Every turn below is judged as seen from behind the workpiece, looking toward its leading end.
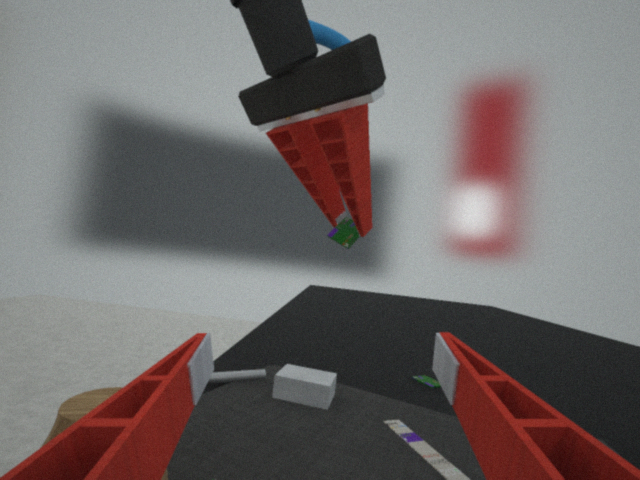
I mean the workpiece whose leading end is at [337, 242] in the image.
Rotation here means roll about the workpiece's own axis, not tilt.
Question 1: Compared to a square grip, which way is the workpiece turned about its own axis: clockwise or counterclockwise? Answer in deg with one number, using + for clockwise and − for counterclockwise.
-31
